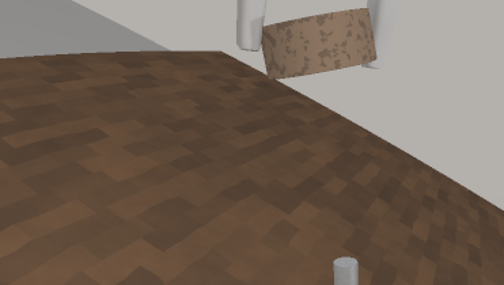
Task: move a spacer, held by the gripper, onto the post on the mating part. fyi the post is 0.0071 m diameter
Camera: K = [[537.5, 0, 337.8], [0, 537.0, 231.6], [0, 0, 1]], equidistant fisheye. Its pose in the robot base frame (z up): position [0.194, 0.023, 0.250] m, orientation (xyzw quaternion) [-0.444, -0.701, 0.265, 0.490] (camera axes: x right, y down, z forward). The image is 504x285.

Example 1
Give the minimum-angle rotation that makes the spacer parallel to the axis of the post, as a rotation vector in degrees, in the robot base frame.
[-9, -1, -1]
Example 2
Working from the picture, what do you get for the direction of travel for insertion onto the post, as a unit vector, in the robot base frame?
[0.00, 0.48, -0.88]
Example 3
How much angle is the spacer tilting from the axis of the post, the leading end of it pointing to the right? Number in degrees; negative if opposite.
9
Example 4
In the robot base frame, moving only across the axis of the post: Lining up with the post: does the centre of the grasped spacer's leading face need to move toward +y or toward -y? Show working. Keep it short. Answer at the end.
Move to the right ≈ 5.1 mm, along [-0.14, 0.87, 0.47]
Move further from the camera ≈ -1.4 mm, along [-0.99, -0.12, -0.06]
y: 5.1 × 0.87 + -1.4 × -0.12 = 4.6 mm
Final answer: +y
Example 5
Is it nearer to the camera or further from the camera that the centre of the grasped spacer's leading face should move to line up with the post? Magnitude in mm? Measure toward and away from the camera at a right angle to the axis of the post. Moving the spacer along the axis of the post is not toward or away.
1.4 mm nearer
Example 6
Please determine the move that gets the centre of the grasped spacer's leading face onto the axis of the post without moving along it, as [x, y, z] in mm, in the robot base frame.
[0.7, 4.6, 2.5]
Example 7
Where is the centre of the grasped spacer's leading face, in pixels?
x=322, y=68
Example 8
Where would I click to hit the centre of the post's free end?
x=345, y=262
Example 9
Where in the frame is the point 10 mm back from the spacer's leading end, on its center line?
x=315, y=32
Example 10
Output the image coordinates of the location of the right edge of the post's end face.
x=357, y=261
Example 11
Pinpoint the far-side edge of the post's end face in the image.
x=345, y=257
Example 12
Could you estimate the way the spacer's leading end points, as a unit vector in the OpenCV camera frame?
[0.18, 0.92, 0.36]
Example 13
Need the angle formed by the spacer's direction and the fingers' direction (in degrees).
19
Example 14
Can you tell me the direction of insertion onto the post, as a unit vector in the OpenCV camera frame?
[0.02, 0.93, 0.36]
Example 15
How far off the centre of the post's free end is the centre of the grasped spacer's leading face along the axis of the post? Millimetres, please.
56.0 mm
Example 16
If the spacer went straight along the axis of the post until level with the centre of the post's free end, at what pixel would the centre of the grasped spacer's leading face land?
x=328, y=260
